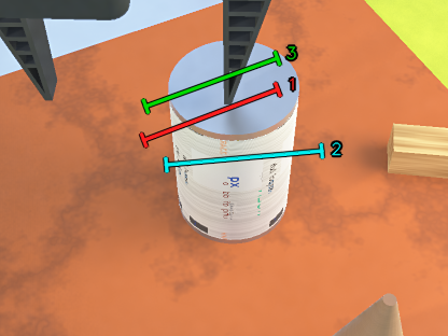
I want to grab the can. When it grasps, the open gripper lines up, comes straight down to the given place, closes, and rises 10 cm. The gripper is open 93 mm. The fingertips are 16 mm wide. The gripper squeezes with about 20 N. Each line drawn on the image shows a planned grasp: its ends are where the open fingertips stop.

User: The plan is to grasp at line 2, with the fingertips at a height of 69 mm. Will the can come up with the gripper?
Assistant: Yes.
